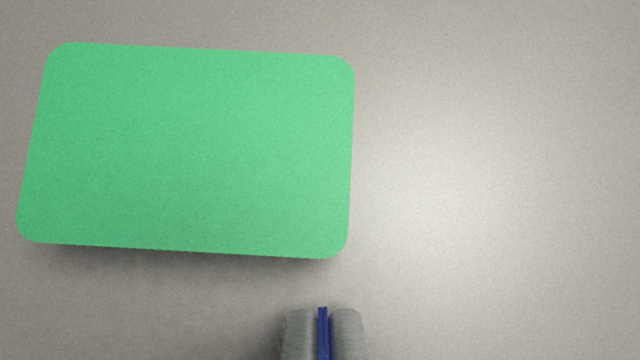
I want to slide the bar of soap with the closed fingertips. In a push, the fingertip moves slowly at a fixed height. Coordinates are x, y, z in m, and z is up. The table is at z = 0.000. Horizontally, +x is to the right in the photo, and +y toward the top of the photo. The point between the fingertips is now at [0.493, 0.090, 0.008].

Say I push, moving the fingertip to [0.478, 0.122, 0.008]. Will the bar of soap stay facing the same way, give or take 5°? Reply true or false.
false

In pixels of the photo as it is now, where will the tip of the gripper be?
[275, 218]

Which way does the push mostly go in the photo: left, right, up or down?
up

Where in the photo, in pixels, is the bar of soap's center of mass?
[204, 156]

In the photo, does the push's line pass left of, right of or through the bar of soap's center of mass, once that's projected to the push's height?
Right of it

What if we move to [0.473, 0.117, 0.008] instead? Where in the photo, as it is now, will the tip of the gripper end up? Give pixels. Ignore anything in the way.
[260, 232]

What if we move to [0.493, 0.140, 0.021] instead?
[322, 155]
